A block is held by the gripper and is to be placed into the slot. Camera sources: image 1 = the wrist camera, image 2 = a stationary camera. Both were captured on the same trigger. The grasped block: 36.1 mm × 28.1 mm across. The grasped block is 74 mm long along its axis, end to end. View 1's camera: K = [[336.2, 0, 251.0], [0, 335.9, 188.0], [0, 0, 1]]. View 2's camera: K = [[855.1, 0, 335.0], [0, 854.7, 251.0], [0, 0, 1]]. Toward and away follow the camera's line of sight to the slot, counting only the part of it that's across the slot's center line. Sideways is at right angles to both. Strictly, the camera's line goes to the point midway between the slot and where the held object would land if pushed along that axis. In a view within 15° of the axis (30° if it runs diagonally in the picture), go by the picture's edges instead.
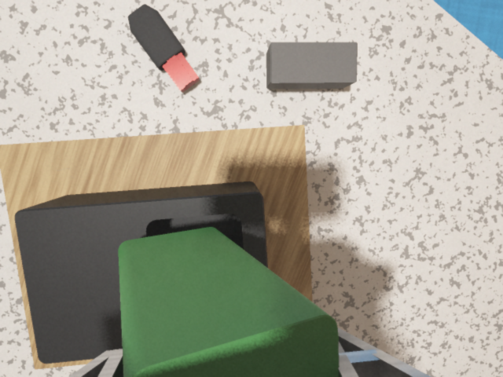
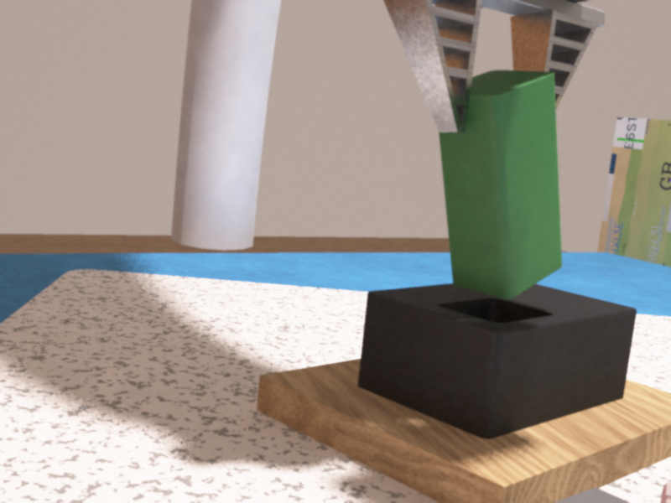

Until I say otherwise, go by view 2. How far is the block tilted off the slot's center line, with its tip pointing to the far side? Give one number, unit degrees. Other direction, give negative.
15
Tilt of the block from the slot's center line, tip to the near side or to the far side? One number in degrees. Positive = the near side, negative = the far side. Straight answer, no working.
-15
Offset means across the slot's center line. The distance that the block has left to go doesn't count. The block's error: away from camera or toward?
Away from the camera.
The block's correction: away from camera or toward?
Toward the camera.
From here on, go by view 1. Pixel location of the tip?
(174, 270)
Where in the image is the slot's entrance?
(196, 253)
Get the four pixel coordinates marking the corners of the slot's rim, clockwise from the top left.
(144, 220), (240, 212), (246, 284), (152, 292)
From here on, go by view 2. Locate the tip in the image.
(507, 274)
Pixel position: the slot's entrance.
(495, 309)
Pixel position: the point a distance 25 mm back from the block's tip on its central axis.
(503, 213)
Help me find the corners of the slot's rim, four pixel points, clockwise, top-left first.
(432, 304), (493, 297), (558, 314), (498, 323)
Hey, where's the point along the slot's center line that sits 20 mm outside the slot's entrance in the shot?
(502, 257)
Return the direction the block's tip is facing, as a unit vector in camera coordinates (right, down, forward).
[0.13, 0.92, 0.36]
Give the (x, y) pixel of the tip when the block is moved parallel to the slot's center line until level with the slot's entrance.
(503, 307)
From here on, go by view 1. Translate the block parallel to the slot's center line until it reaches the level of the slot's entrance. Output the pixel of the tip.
(179, 258)
